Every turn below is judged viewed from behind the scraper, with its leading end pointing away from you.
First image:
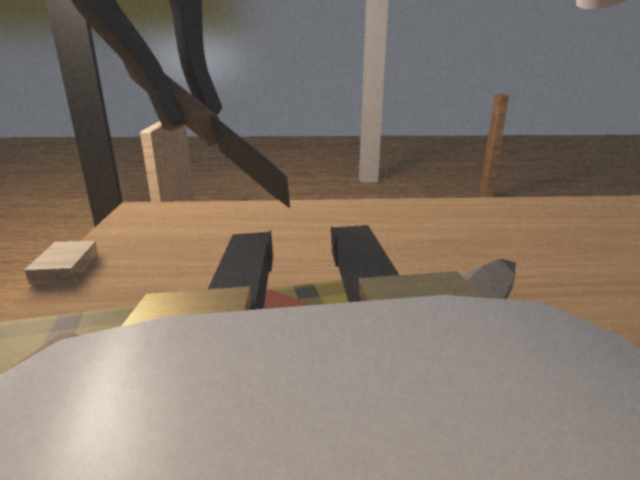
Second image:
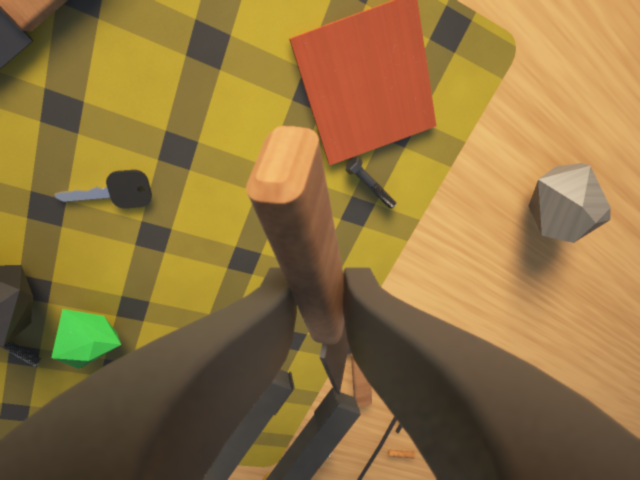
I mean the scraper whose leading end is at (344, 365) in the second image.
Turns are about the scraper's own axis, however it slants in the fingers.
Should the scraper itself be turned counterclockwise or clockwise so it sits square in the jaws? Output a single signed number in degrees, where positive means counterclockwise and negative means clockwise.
12.9
